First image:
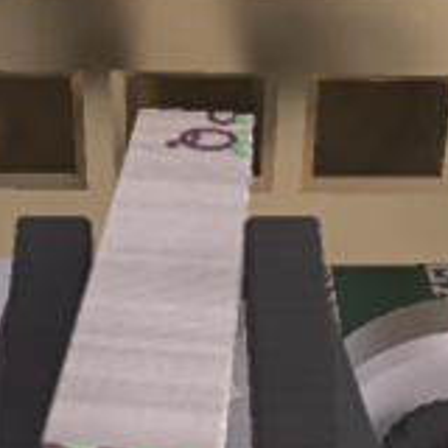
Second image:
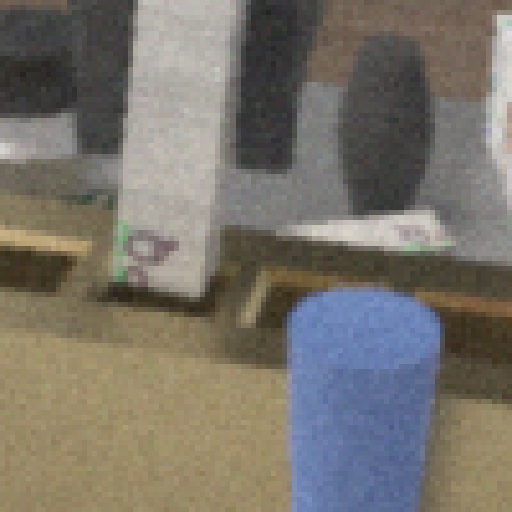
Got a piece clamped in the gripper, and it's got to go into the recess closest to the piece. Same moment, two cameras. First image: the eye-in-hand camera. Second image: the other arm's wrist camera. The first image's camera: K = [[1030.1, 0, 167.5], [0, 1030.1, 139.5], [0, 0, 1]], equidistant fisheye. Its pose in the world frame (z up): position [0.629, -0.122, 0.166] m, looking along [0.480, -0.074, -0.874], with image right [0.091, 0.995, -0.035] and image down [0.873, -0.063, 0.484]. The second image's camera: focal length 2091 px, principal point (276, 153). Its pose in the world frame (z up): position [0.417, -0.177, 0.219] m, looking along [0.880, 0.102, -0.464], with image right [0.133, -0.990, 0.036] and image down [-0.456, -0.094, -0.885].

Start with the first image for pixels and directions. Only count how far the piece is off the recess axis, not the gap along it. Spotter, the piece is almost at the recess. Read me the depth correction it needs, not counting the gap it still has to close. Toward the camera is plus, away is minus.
+1.6 mm

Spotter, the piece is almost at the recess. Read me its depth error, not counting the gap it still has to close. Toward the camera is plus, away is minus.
-1.6 mm

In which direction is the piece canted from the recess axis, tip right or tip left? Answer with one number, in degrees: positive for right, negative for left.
4.7

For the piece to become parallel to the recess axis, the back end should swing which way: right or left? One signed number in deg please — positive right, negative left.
4.7

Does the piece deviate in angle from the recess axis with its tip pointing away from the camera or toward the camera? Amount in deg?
toward, 1.1°

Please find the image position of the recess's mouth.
(194, 134)

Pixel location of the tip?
(195, 148)

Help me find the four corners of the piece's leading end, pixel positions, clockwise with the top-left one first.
(140, 108), (253, 114), (249, 187), (141, 181)

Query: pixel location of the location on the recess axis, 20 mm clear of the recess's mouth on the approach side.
(192, 220)

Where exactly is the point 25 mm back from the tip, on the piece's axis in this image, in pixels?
(174, 265)

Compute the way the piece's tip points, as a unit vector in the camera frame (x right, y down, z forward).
[0.12, -0.50, 0.86]

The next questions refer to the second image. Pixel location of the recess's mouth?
(163, 281)

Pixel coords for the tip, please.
(164, 271)

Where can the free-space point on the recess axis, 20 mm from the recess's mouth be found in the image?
(164, 168)

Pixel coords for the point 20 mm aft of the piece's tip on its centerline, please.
(177, 159)

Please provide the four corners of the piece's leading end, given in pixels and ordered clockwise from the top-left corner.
(130, 245), (217, 265), (199, 298), (111, 278)

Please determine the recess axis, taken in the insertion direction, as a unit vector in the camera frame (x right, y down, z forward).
[-0.04, 0.89, 0.46]

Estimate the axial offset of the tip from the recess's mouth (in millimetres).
0.8 mm

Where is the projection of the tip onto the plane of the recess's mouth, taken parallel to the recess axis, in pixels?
(164, 276)

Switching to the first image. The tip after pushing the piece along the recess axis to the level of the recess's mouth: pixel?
(196, 145)
